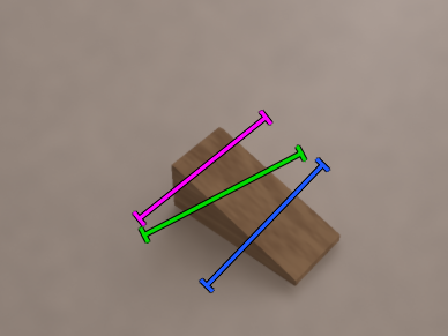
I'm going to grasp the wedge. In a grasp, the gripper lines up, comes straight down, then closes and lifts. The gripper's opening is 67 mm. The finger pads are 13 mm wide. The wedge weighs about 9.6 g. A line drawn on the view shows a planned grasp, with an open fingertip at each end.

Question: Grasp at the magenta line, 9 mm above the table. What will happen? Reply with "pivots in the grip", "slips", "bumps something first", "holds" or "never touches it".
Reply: holds
